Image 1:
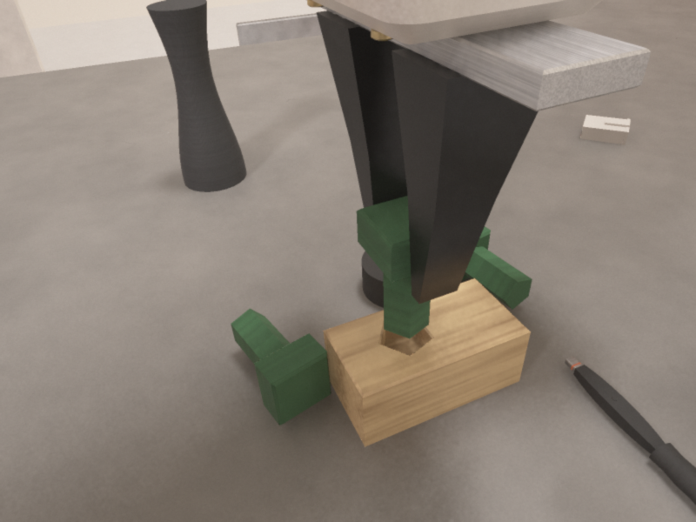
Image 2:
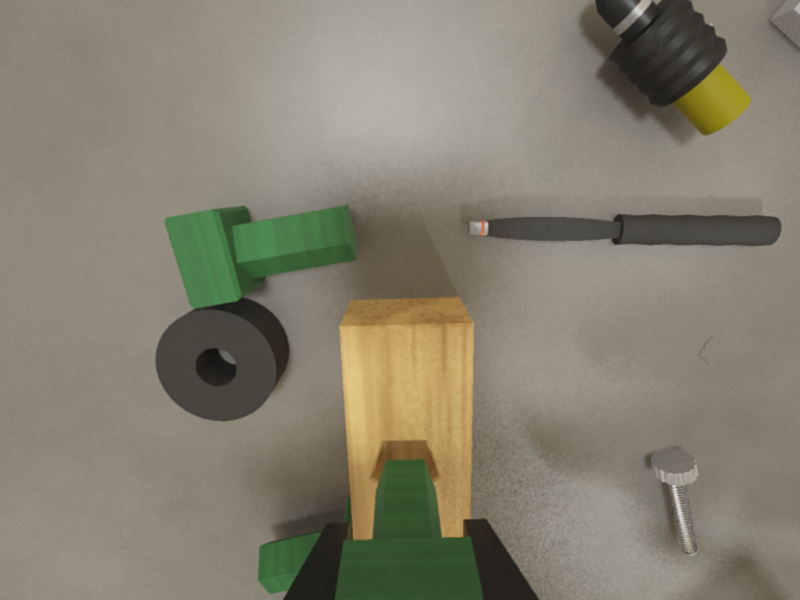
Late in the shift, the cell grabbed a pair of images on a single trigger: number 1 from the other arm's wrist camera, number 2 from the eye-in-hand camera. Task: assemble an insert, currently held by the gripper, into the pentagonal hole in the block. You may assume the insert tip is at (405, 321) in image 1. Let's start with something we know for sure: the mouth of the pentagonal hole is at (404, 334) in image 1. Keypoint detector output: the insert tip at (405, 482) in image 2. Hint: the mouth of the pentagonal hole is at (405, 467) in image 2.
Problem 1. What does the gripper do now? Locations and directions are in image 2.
It's lined up and straight, so slide it straight in.
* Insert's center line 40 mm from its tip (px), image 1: (407, 218)
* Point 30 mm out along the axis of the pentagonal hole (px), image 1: (406, 262)
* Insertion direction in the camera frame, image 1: [0.05, 0.80, 0.60]
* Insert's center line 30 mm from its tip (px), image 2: (408, 594)
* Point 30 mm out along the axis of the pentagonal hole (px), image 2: (407, 567)
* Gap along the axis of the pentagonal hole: 5.6 mm
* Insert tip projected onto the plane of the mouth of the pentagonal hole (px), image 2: (405, 467)
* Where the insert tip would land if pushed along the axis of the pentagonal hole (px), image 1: (404, 334)
